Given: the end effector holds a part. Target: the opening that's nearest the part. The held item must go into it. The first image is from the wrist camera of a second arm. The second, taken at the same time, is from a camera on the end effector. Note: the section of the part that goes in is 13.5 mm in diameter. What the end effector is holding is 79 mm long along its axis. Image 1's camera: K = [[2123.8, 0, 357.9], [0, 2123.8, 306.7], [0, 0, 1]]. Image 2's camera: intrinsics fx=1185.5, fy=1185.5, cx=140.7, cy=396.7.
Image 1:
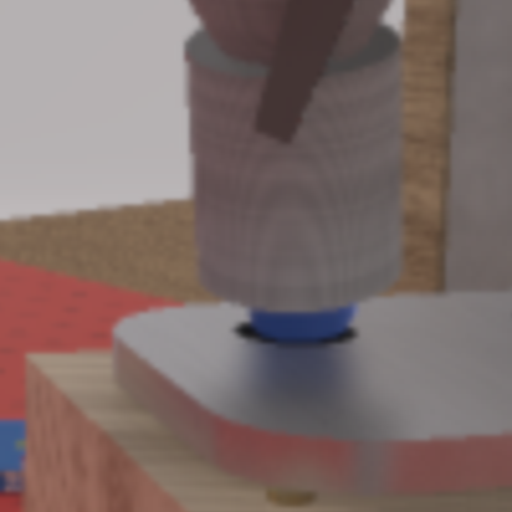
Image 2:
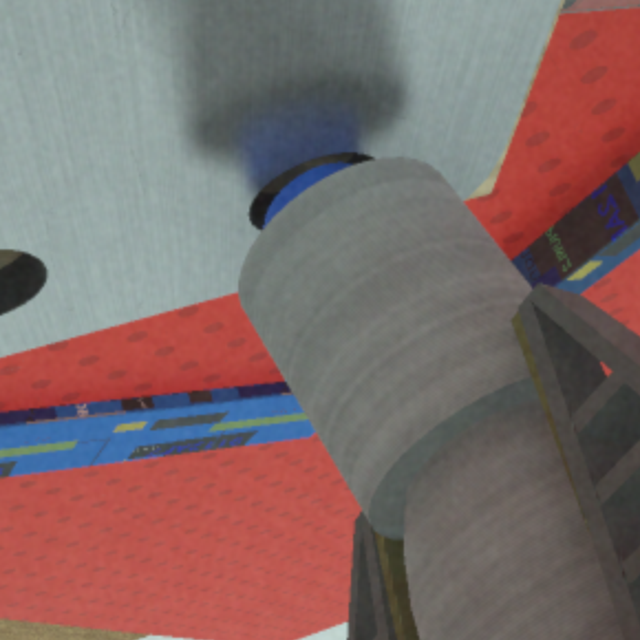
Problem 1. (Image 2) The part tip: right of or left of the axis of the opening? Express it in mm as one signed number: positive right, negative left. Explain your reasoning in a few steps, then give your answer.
Tip at [315, 207], opening at [315, 195]
Gap along the axis ≈ 1.8 mm
Pushed straight in, it lands at [310, 194]
Its miss has a component of 4.2 px left
Scale that way ≈ 8.98 px/mm
Offset = 4.2 / 8.98 = 0.5 mm
=> -0.5
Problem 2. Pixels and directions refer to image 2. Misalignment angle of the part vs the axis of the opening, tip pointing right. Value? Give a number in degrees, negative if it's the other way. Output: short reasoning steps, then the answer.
Tip at [315, 207]
50 mm back along its center line: [568, 575]
If it were straight, that would be at [478, 636]
The difference has a component of 102.6 px right
At about 11.04 px/mm, that's 102.6 / 11.04 = 9.3 mm
Its rear end leans asin(9.3 / 50) = 11° that way, so its tip points left
=> -11
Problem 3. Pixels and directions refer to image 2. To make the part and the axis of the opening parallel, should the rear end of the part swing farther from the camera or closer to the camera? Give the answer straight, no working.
Farther
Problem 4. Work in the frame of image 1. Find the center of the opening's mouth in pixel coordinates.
[295, 331]
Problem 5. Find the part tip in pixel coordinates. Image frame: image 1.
[301, 318]
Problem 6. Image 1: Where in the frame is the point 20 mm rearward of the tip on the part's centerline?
[296, 171]
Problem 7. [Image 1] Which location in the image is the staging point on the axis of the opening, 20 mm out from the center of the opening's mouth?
[300, 175]
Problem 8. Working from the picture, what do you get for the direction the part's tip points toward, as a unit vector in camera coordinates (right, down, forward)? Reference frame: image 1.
[0.02, 0.90, 0.44]
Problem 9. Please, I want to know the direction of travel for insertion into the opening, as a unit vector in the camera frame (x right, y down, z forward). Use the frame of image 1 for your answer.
[-0.03, 0.98, 0.20]
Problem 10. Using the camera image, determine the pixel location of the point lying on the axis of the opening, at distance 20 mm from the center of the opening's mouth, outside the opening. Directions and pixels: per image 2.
[374, 349]
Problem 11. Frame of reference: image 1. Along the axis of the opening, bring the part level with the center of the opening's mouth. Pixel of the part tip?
[301, 332]
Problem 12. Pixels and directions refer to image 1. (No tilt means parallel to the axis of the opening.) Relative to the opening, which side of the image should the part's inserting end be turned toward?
Left
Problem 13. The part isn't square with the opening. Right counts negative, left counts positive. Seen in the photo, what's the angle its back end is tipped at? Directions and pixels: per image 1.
3°
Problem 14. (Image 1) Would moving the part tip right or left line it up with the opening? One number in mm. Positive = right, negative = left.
-0.7
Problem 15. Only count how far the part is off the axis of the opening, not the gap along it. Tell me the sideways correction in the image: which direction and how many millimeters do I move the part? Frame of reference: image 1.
Left, 0.7 mm
